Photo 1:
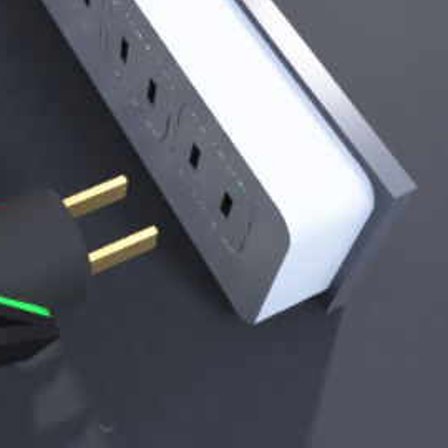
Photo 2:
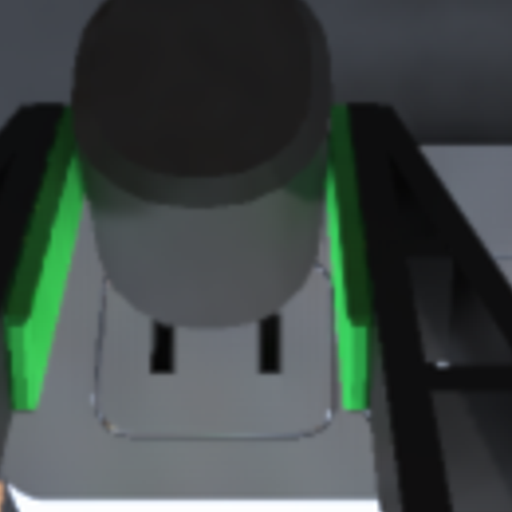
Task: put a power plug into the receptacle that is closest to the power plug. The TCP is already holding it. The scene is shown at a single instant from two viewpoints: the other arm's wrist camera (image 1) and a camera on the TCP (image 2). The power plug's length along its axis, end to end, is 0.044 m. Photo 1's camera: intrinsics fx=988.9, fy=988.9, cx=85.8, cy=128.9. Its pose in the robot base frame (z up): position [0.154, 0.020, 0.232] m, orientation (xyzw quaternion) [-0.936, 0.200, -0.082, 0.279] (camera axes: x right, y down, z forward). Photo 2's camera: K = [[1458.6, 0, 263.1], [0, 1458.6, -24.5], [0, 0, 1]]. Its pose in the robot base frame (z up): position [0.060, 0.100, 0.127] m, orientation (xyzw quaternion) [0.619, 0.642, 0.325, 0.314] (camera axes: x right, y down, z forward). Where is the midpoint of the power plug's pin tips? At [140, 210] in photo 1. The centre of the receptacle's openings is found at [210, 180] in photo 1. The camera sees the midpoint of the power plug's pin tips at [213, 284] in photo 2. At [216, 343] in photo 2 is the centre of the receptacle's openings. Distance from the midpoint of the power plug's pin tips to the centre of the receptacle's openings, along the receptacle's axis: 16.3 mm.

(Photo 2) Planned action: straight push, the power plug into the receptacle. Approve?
Yes. It's lined up and straight, so slide it straight in.
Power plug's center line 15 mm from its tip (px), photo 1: [72, 239]
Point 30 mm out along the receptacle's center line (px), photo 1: [79, 237]
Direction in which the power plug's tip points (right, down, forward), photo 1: [0.89, -0.35, 0.28]
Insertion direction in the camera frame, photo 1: [0.89, -0.36, 0.28]
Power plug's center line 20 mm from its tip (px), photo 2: [208, 200]
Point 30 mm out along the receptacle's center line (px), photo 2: [208, 229]
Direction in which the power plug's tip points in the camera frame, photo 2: [-0.01, 0.59, 0.81]
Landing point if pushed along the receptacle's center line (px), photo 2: [217, 342]
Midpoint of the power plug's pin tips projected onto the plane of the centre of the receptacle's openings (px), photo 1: [209, 180]
